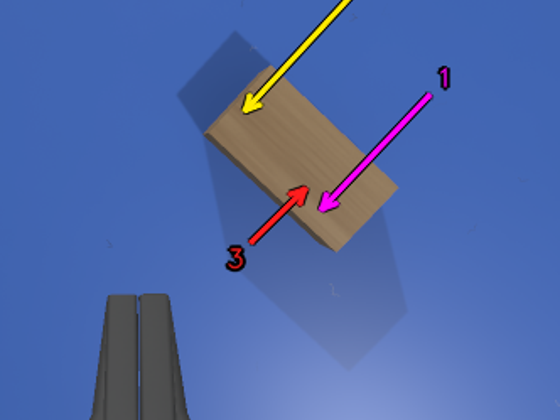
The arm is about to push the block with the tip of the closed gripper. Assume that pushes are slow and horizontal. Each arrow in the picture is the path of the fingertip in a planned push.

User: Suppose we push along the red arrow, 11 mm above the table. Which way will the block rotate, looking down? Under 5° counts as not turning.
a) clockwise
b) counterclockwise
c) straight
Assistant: b
